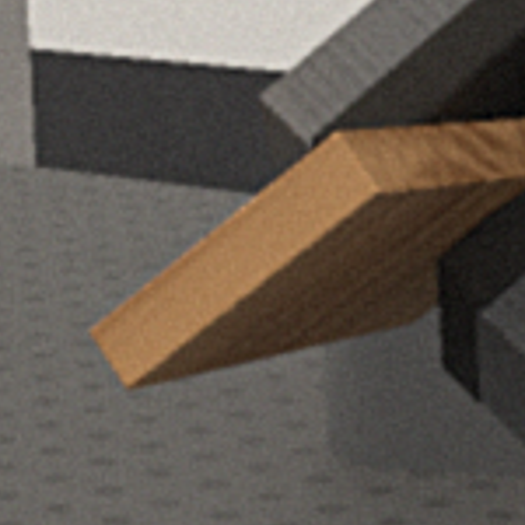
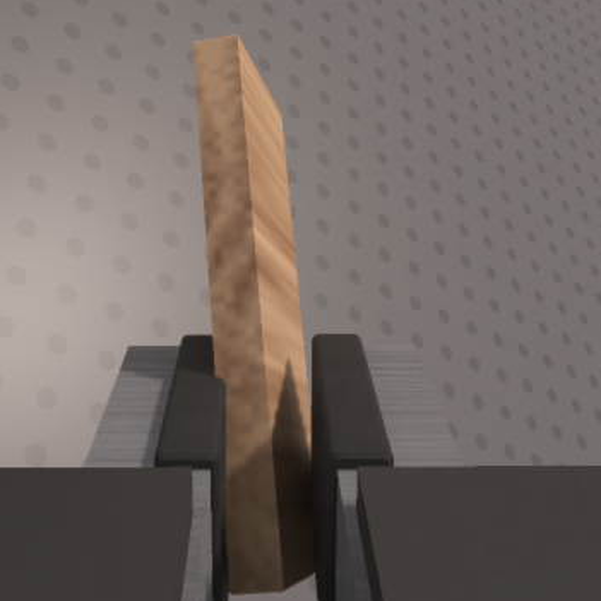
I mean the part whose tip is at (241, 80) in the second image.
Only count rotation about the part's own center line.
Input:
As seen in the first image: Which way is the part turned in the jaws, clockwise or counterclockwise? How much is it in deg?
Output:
13 degrees clockwise
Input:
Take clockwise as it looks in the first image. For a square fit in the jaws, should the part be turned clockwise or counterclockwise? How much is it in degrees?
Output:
13 degrees counterclockwise
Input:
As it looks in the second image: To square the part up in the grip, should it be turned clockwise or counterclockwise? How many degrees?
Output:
13 degrees clockwise
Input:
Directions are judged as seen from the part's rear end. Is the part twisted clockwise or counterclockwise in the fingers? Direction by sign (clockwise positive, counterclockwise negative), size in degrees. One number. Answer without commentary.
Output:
-13
